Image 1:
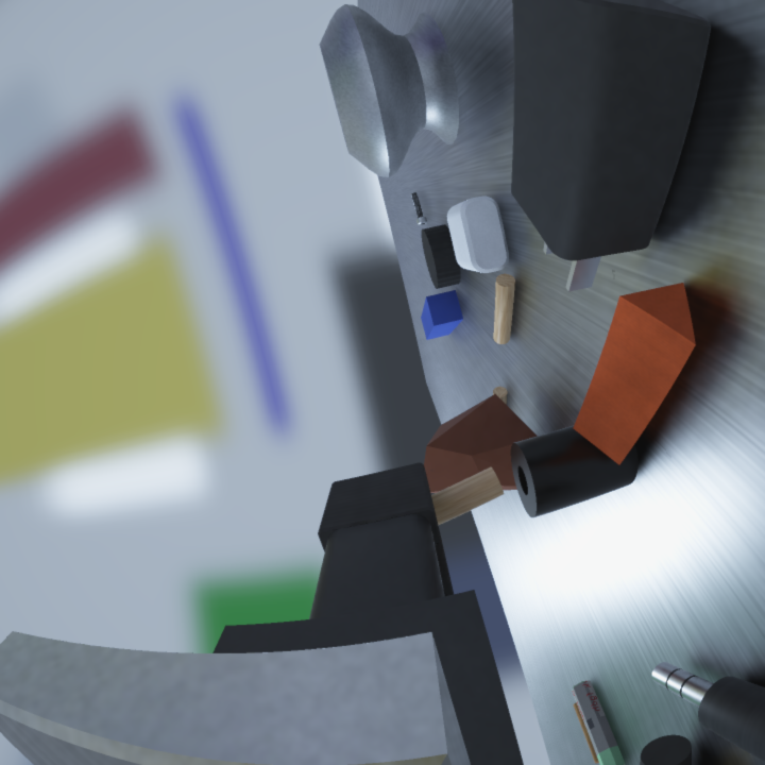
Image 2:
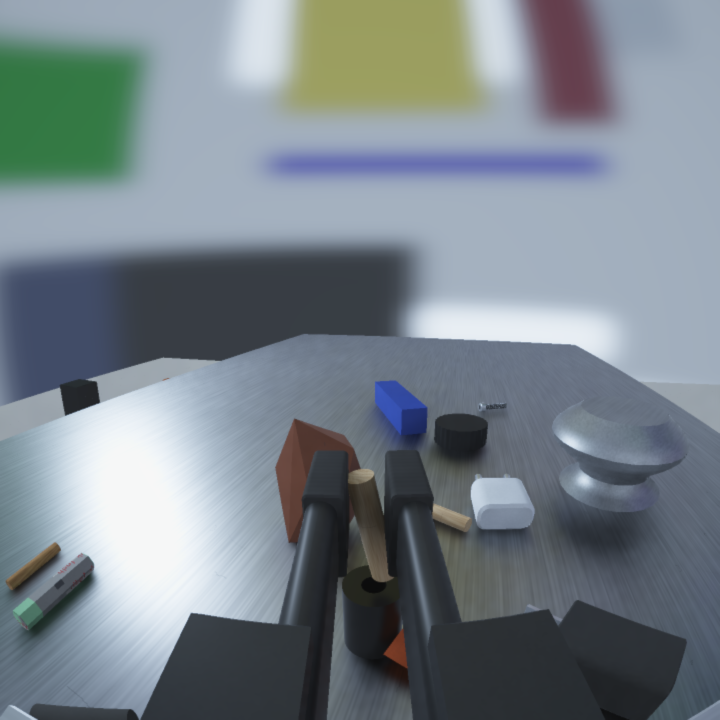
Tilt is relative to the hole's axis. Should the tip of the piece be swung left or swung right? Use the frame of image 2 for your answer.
It should be swung left.
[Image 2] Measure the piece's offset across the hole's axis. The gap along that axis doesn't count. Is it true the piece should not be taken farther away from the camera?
No
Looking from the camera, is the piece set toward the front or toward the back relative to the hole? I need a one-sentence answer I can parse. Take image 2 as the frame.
It is set toward the front.
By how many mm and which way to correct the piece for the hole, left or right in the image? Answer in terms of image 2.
3 mm left
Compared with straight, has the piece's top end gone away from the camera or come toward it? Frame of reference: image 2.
Toward
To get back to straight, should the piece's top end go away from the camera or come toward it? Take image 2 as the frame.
Away
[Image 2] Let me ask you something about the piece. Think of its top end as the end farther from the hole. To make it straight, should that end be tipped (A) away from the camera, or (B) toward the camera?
A
